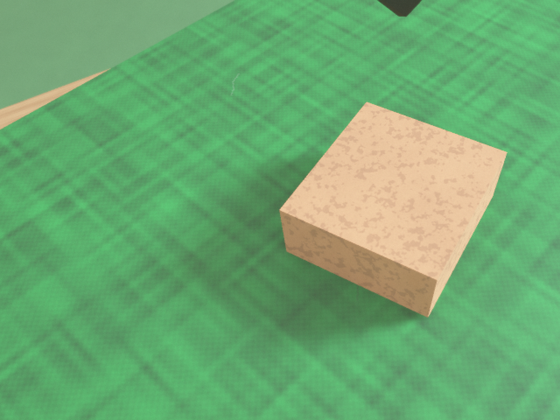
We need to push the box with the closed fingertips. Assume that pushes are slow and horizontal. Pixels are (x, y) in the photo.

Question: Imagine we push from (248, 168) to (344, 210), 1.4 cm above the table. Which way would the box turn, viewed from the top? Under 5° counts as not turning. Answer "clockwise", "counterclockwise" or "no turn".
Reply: counterclockwise
